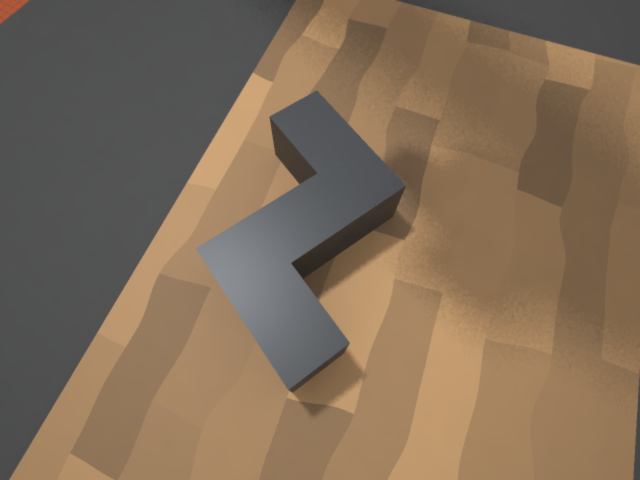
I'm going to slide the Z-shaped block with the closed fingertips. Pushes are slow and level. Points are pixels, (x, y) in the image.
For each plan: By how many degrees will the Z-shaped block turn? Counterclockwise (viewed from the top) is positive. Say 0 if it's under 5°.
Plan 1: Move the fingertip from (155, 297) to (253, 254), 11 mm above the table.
0
